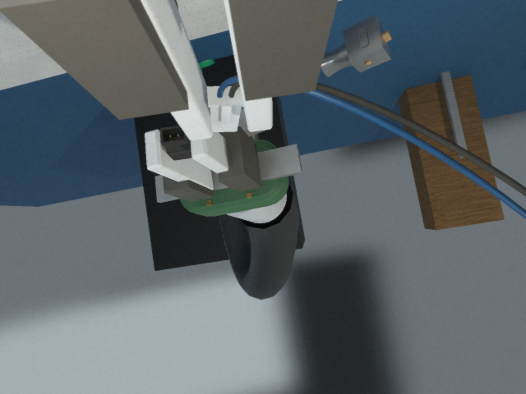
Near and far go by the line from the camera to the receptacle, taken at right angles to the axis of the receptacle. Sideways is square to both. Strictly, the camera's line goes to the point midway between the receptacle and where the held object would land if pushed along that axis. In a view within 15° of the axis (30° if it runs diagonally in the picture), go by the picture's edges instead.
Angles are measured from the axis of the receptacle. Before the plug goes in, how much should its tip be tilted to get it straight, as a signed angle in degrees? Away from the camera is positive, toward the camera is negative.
-7°
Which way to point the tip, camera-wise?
Toward the camera.
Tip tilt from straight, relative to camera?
7° away from the camera.
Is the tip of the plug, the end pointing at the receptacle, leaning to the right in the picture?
No
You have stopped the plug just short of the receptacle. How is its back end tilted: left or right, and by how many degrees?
Right, 8°
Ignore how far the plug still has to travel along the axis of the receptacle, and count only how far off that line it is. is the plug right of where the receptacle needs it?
yes
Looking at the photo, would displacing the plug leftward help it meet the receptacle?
Yes
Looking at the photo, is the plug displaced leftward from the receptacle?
No
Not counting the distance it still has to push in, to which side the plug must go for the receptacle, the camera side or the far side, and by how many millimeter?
To the far side, 22.0 mm.
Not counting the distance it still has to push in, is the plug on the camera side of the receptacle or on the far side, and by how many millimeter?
On the camera side, 22.0 mm.
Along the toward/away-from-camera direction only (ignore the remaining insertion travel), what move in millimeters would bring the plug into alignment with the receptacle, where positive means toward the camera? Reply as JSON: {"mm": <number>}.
{"mm": -22.0}
